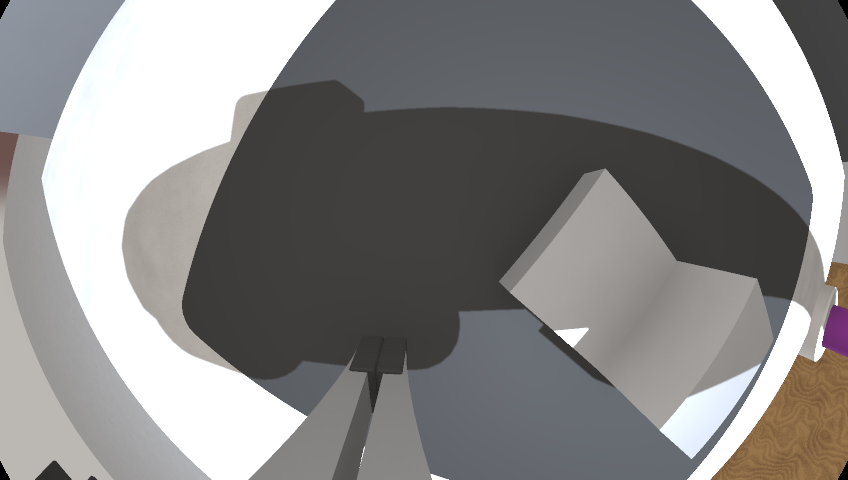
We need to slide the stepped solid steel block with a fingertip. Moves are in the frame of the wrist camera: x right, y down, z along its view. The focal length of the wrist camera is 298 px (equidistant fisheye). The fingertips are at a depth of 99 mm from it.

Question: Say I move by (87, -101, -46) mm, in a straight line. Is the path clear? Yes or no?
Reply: Yes

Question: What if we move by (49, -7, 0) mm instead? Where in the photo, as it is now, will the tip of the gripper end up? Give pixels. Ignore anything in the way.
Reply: (521, 336)

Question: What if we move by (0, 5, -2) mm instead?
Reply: (385, 373)

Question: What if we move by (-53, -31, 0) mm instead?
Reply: (248, 267)

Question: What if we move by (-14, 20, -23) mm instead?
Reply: (336, 437)
